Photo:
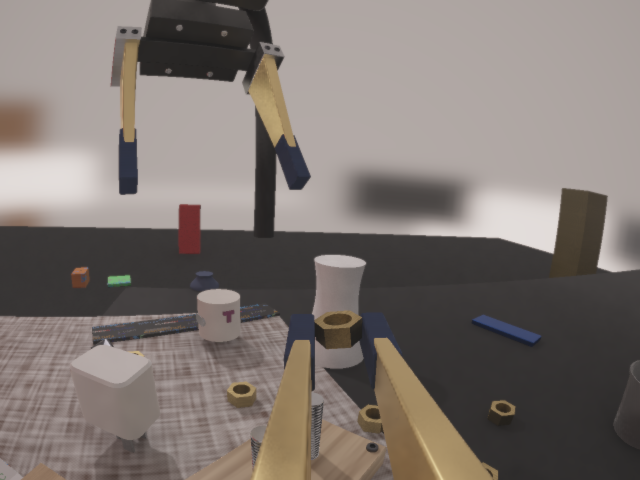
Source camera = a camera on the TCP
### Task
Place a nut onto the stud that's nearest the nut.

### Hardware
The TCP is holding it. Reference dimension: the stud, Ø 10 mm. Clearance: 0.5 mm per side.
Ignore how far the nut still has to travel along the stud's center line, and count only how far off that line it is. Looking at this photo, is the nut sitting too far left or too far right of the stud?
It's sitting too far right.

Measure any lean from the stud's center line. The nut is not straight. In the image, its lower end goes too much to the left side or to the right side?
right

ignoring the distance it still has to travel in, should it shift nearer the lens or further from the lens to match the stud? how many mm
nearer the lens, 2 mm

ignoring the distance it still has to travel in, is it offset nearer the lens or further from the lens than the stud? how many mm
further from the lens, 2 mm

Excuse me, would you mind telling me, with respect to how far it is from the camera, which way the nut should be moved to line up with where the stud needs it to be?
Nearer the camera
